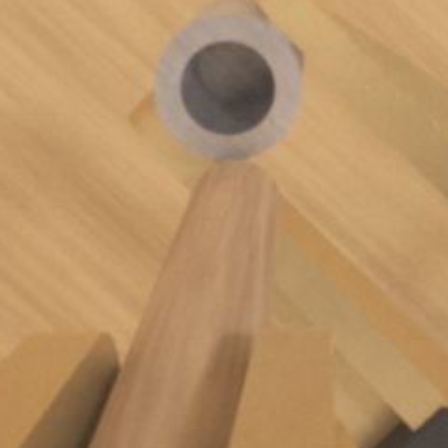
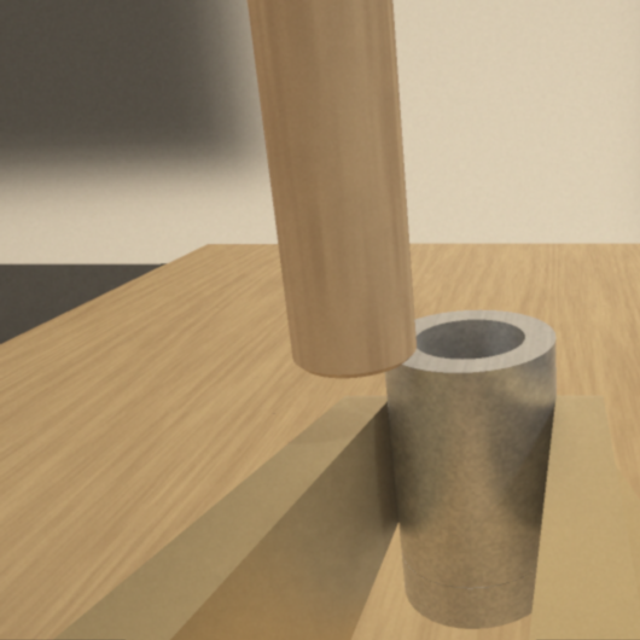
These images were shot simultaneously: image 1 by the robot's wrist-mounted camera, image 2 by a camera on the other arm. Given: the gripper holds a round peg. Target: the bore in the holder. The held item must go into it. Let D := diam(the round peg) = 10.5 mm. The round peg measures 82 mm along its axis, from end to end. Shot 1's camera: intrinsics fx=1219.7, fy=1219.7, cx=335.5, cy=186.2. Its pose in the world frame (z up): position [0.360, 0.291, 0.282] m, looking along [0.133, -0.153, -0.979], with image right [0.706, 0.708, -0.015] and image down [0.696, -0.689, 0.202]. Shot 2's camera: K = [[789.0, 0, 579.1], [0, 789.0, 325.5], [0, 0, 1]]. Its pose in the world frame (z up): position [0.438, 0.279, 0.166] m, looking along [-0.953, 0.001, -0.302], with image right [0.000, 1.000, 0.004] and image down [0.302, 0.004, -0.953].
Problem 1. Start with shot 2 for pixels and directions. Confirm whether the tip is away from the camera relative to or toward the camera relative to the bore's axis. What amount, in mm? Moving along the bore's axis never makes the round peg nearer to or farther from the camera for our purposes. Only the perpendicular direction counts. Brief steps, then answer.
Tip at [356, 357], bore at [470, 338]
Gap along the axis ≈ 2.1 mm
Pushed straight in, it lands at [358, 378]
Its miss has a component of 31.2 px toward the camera
Scale that way ≈ 3.98 px/mm
Offset = 31.2 / 3.98 = 7.8 mm
Final answer: toward, 7.8 mm
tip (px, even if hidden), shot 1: [236, 202]
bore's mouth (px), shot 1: [227, 88]
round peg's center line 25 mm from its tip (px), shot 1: [221, 264]
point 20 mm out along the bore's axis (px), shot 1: [213, 120]
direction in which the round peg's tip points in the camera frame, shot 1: [-0.02, -0.23, 0.97]
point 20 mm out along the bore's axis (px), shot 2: [459, 134]
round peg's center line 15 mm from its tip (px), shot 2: [339, 186]
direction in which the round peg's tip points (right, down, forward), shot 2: [-0.01, 0.94, 0.34]
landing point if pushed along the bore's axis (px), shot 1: [238, 197]
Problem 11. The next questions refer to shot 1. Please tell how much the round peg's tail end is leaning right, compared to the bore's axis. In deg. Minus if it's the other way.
0
